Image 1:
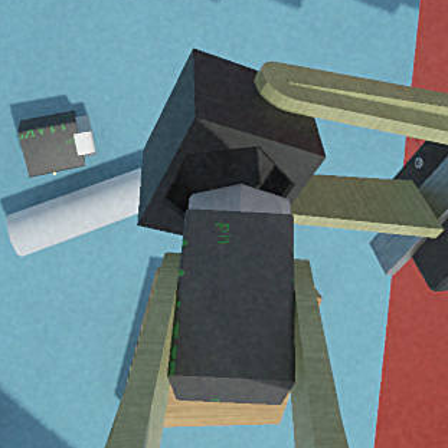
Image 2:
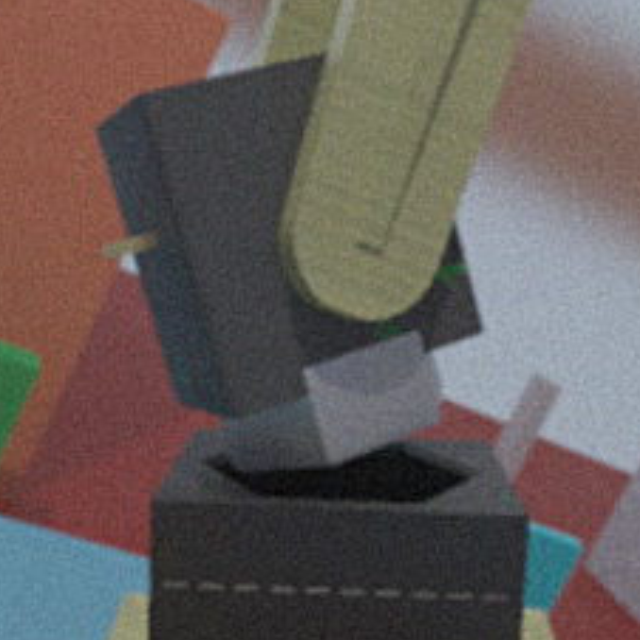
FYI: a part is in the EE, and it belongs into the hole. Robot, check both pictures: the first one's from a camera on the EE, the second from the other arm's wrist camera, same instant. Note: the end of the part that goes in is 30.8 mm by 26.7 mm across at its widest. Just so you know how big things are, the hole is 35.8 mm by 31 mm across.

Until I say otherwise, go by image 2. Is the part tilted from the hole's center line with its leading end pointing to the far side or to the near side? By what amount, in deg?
Far side, 1°

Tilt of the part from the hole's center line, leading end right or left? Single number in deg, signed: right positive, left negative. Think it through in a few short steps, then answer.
Leading end at (344, 433)
30 mm back along its center line: (281, 208)
If it were straight, that would be at (355, 200)
The difference has a component of 73.3 px left
At about 7.93 px/mm, that's 73.3 / 7.93 = 9.2 mm
Its tail end leans asin(9.2 / 30) = 18° that way, so its leading end points right
So: 18

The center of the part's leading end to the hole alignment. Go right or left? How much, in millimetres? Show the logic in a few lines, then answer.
Leading end at (344, 433), hole at (341, 466)
Gap along the axis ≈ 5.2 mm
Pushed straight in, it lands at (342, 472)
Its miss has a component of 0.9 px right
Scale that way ≈ 7.6 px/mm
Offset = 0.9 / 7.6 = 0.1 mm
So: Left, 0.1 mm

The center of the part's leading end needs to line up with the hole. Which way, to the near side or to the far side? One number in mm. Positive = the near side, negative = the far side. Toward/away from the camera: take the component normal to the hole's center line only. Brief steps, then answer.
Image 2: leading end at (344, 433), hole at (341, 466)
Image 1: leading end at (239, 208), hole at (228, 192)
Let g be the gap along the axis, d the offset away from image 2's camera, and s the offset to the right in image 2
s ≈ 0.1 mm
In image 2 it looks 4.3 mm out along the axis: 0.97 g + 0.24 d = 4.3
In image 1 it looks 2.5 mm across the axis (right is positive): -0.88 d + 0.48 s = 2.5
Solving: g = 5.1 mm, d = -2.8 mm
So: -2.8

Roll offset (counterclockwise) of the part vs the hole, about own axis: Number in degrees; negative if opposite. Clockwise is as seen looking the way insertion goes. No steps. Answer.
24
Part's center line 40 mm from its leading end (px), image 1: (231, 363)
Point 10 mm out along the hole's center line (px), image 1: (231, 219)
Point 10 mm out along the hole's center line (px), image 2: (345, 392)
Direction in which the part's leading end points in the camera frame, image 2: [0.26, 0.96, 0.14]
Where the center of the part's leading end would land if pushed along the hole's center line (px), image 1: (237, 194)

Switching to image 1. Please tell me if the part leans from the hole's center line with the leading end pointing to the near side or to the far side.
Near side
